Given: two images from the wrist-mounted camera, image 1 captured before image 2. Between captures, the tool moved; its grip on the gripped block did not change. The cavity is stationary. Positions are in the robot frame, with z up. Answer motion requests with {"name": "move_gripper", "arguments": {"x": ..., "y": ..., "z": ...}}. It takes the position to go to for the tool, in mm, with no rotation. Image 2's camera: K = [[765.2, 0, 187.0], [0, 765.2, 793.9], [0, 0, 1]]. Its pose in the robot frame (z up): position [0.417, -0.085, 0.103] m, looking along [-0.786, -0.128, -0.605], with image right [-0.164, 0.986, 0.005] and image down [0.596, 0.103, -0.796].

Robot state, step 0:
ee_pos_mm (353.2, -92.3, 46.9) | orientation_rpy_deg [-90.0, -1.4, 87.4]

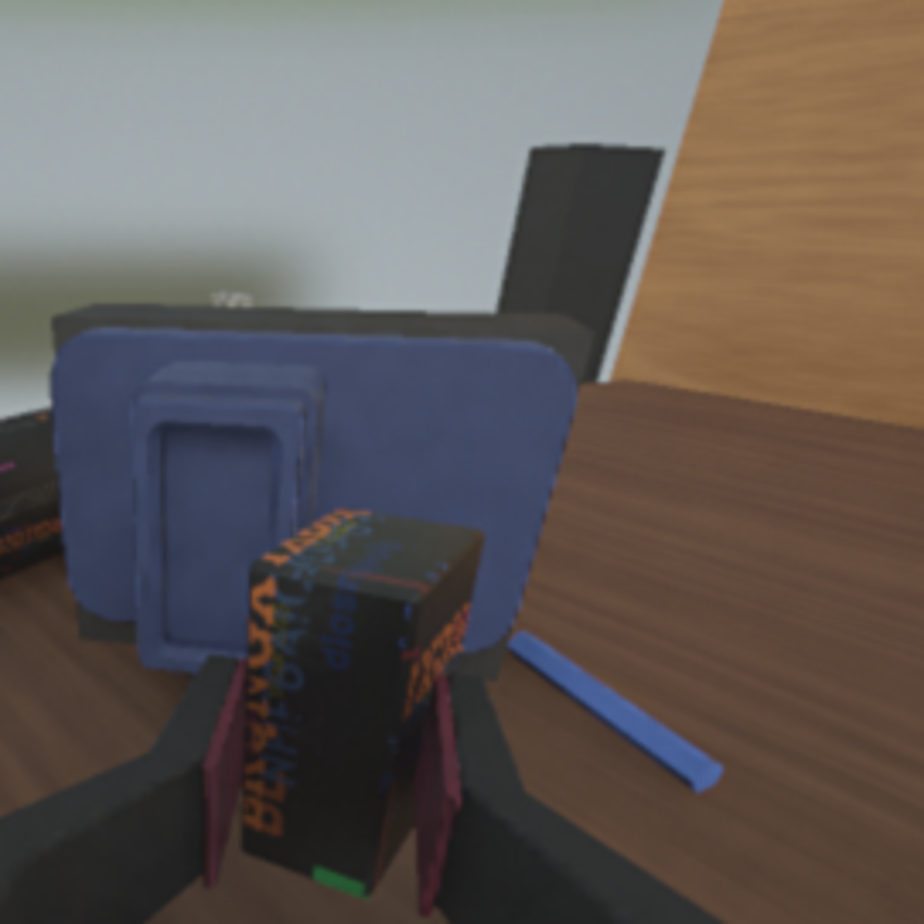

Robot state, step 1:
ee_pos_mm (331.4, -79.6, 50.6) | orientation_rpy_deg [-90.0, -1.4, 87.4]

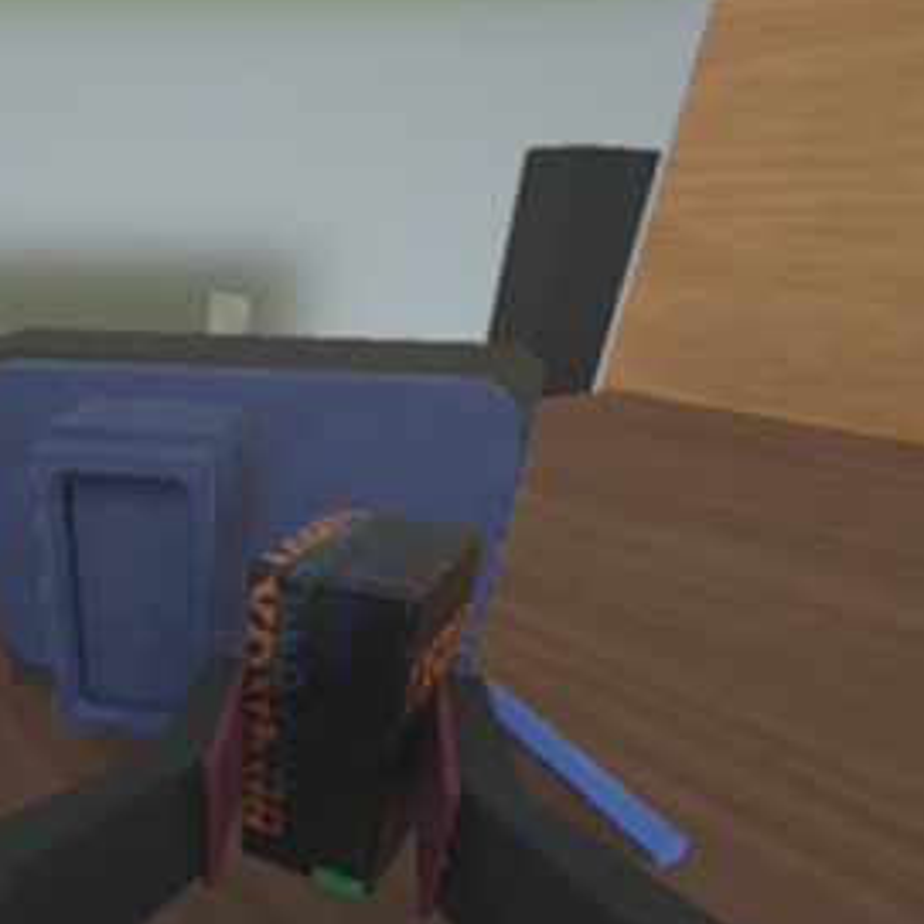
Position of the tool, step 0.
(353.2, -92.3, 46.9)
